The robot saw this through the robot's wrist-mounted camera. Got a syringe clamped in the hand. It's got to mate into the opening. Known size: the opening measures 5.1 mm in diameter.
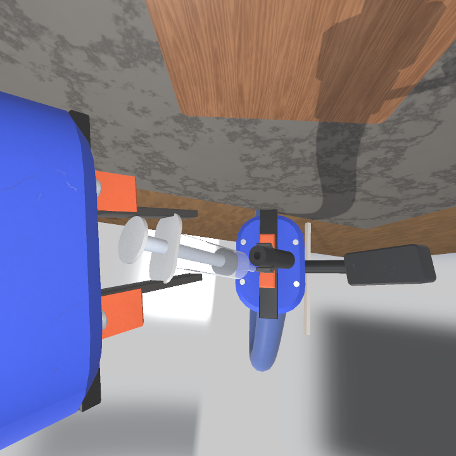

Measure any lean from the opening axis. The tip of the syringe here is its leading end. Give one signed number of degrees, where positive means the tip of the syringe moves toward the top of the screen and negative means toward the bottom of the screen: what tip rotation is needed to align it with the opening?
5

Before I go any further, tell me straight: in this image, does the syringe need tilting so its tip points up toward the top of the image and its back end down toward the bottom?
Yes

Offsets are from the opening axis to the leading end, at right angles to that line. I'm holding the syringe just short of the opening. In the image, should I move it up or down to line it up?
up
